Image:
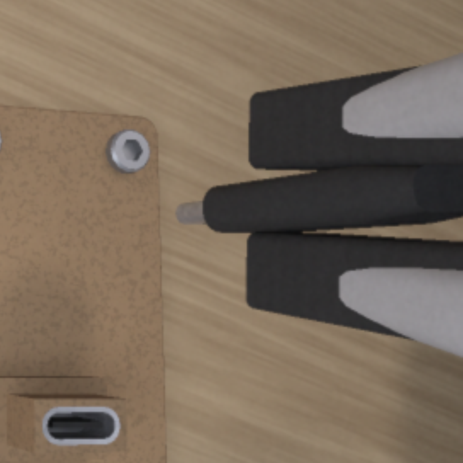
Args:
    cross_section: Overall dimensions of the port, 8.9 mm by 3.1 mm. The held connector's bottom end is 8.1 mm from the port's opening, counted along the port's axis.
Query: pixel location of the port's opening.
[81, 425]
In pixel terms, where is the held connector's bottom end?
[204, 214]
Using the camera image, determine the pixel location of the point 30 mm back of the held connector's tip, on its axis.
[429, 191]
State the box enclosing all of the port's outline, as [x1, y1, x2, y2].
[47, 412, 114, 439]
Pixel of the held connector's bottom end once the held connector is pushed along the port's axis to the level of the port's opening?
[165, 221]
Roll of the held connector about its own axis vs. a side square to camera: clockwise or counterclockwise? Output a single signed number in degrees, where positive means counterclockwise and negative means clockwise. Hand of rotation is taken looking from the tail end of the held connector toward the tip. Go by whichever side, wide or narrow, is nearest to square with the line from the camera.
-5.6
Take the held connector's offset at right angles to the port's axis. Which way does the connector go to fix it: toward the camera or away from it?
Toward the camera, 12.6 mm.
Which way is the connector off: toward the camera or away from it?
Away from the camera, 12.6 mm.
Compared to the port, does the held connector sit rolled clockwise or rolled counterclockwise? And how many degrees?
Counterclockwise, 2.1 degrees
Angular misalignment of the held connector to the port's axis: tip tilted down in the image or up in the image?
Up
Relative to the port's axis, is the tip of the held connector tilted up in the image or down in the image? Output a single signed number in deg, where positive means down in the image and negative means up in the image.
-2.7
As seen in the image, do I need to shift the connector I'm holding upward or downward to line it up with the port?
downward
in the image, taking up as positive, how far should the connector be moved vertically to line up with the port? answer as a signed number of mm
-24.8 mm
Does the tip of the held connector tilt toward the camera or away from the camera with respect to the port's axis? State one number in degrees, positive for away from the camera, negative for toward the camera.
-1.8
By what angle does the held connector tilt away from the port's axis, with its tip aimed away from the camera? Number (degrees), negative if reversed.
-1.8
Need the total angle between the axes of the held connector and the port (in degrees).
3.3 degrees
